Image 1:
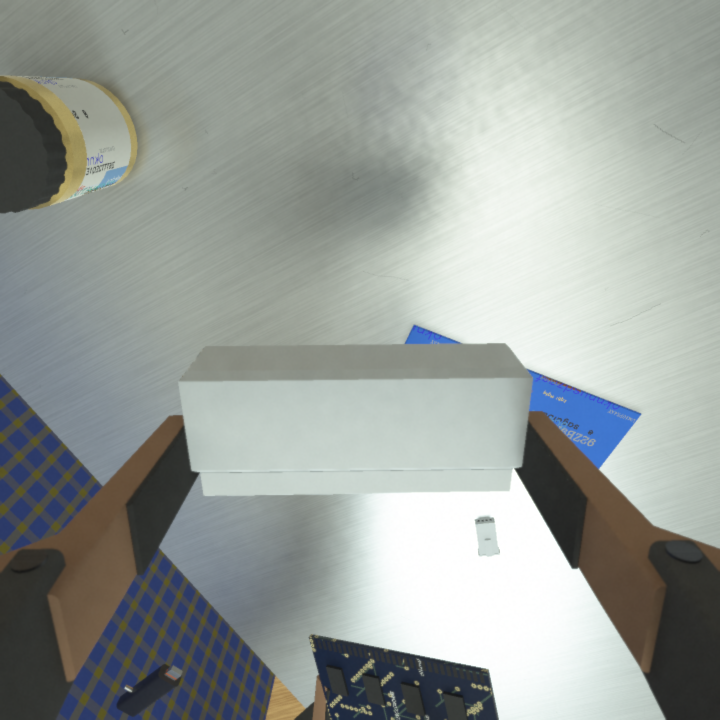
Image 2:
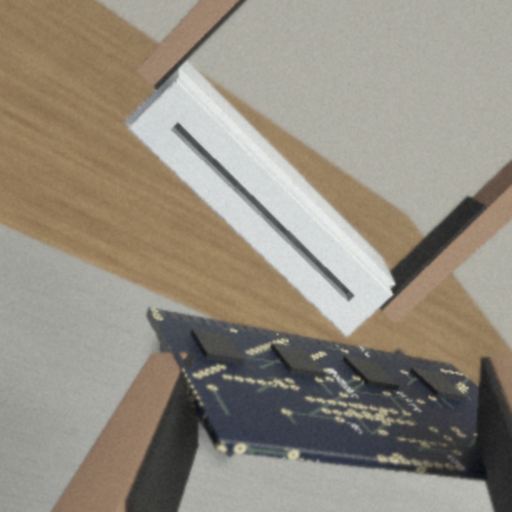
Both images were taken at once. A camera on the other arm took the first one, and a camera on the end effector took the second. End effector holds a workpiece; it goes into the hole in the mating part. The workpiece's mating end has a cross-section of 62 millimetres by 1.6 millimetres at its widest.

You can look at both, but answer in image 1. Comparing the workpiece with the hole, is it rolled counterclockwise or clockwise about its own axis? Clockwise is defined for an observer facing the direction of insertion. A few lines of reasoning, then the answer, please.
Across its leading end, its midline runs from (312, 635) to (484, 669)
Matched to the hole, that would run from (297, 668) to (485, 633)
So it's rolled about 27° counterclockwise
Answer: counterclockwise

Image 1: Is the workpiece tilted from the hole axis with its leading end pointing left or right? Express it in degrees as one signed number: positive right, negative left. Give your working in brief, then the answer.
Leading end at (390, 651)
20 mm back along its center line: (403, 704)
If it were straight, that would be at (389, 694)
The difference has a component of 13.3 px right
At about 3.1 px/mm, that's 13.3 / 3.1 = 4.3 mm
Its tail end leans asin(4.3 / 20) = 12° that way, so its leading end points left
Answer: -12

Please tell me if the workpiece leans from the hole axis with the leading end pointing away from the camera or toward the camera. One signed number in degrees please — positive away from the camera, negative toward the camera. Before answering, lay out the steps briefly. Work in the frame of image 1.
Leading end at (390, 651)
20 mm back along its center line: (403, 704)
If it were straight, that would be at (389, 694)
The difference has a component of 11.1 px toward the camera
At about 3.02 px/mm, that's 11.1 / 3.02 = 3.7 mm
Its tail end leans asin(3.7 / 20) = 11° that way, so its leading end points away from the camera
Answer: 11

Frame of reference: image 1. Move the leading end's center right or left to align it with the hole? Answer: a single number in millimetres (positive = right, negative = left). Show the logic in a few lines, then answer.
Leading end at (390, 651), hole at (357, 475)
Gap along the axis ≈ 65.1 mm
Pushed straight in, it lands at (394, 475)
Its miss has a component of 37.1 px right
Scale that way ≈ 3.77 px/mm
Offset = 37.1 / 3.77 = 9.8 mm
Answer: -9.8

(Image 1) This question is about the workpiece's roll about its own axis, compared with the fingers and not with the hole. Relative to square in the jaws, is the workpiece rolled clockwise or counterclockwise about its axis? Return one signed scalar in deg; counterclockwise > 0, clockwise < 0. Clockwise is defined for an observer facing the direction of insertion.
-19

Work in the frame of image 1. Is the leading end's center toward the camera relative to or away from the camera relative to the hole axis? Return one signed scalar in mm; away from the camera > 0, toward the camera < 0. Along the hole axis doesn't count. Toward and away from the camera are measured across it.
0.4
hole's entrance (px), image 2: (266, 215)
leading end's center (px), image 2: (311, 341)
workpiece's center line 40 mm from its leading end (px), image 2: (407, 445)
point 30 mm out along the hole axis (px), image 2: (269, 250)
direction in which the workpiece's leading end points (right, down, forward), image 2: [-0.39, -0.28, 0.87]
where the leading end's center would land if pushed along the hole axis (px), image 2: (294, 242)
